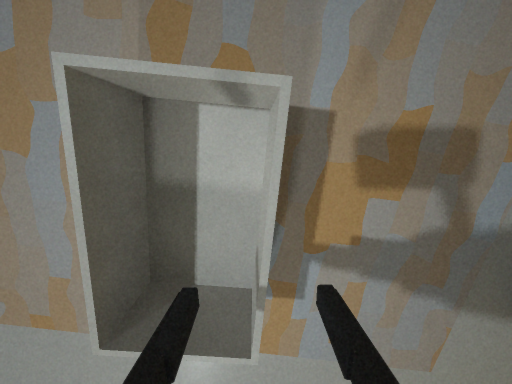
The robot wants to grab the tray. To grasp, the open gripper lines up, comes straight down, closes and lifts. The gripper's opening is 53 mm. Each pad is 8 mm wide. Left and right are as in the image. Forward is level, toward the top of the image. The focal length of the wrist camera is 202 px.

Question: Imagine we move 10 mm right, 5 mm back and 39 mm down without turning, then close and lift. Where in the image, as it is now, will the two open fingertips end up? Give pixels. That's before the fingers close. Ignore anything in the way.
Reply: (230, 258) and (312, 256)

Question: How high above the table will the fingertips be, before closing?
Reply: 24 mm

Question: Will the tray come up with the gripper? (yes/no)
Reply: yes

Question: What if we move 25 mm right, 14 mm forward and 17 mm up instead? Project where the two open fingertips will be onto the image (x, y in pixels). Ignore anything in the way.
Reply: (255, 298) and (405, 295)

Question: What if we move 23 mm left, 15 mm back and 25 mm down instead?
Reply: (173, 286) and (263, 284)
